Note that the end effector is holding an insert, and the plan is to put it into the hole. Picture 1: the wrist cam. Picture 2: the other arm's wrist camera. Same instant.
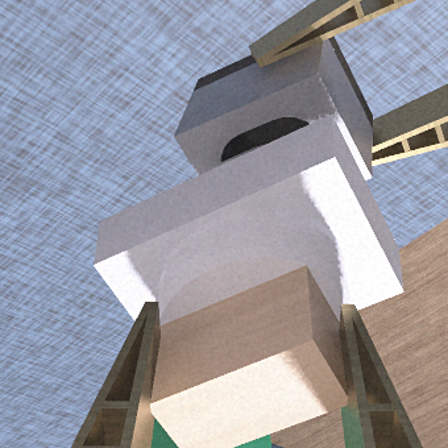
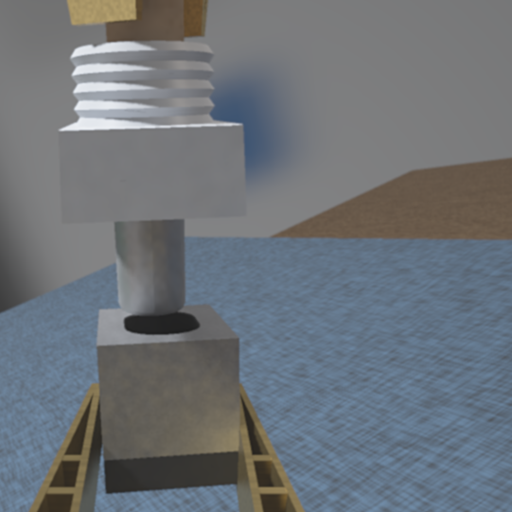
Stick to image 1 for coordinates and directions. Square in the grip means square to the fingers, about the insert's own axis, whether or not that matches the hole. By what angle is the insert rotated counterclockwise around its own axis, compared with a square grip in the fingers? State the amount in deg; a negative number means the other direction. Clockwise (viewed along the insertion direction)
28

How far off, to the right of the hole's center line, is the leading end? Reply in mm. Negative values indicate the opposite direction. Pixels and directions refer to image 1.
-4.0

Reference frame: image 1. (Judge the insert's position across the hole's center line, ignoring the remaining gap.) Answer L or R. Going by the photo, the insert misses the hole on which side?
L

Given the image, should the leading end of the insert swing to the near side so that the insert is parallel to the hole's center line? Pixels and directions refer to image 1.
Yes

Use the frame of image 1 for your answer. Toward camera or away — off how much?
5.5 mm away from the camera.

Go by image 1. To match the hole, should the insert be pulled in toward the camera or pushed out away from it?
Pulled in

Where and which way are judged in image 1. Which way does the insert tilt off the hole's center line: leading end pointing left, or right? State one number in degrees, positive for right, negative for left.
-6

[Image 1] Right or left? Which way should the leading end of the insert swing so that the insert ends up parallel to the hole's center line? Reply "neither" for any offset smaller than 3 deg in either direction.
Right
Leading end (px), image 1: [251, 180]
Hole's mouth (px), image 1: [272, 157]
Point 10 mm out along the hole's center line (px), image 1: [268, 177]
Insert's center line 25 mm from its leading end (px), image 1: [251, 231]
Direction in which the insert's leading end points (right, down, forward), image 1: [-0.01, -0.53, 0.85]
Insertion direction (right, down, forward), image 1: [0.11, -0.57, 0.81]
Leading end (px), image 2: [151, 300]
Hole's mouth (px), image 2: [160, 322]
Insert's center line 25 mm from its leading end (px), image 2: [147, 204]
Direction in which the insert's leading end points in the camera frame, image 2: [0.03, 0.93, 0.36]
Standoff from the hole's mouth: 4.6 mm
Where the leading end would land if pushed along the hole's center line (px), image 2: [152, 317]
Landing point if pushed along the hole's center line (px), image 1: [253, 171]

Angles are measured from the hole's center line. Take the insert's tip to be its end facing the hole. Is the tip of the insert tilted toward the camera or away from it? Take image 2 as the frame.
away

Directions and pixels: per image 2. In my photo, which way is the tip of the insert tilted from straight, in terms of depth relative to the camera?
Away from the camera
